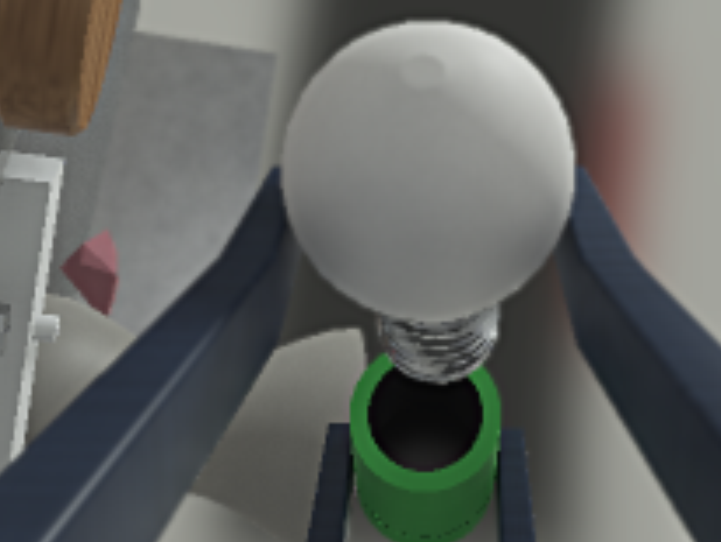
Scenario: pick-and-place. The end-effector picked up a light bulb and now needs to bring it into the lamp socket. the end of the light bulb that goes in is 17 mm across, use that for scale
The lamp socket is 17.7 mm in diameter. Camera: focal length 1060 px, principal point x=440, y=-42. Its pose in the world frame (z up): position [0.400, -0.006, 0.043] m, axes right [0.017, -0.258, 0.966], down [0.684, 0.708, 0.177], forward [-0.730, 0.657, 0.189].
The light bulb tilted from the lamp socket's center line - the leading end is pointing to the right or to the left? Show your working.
Leading end at x=438, y=327
50 mm back along its center line: x=423, y=96
If it were straight, that would be at x=442, y=95
The difference has a component of 18.8 px to the left
At about 9.29 px/mm, that's 18.8 / 9.29 = 2.0 mm
Its tail end leans asin(2.0 / 50) = 2° that way, so its leading end points to the right
Answer: Right
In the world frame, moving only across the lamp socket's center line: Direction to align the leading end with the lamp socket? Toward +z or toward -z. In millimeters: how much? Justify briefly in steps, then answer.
Move to the right ≈ -1.7 mm, along [0.02, -0.25, 0.97]
Move further from the camera ≈ -1.6 mm, along [-1.00, 0.00, 0.02]
z: -1.7 × 0.97 + -1.6 × 0.02 = -1.7 mm
Answer: -z, 1.7 mm
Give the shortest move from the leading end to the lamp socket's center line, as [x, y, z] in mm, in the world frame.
[1.6, 0.4, -1.7]
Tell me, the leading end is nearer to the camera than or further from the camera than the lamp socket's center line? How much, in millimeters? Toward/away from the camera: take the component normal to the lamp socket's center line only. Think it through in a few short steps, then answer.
Leading end at x=438, y=327, lamp socket at x=425, y=412
Gap along the axis ≈ 23.1 mm
Pushed straight in, it lands at x=436, y=402
Its miss has a component of 10.2 px further from the camera
Scale that way ≈ 6.43 px/mm
Offset = 10.2 / 6.43 = 1.6 mm
Answer: Further, 1.6 mm
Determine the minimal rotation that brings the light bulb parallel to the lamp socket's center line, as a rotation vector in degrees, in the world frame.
[-2, 0, 0]
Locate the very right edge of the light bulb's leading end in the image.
x=493, y=327
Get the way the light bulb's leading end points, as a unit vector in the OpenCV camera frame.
[0.03, 0.74, 0.68]
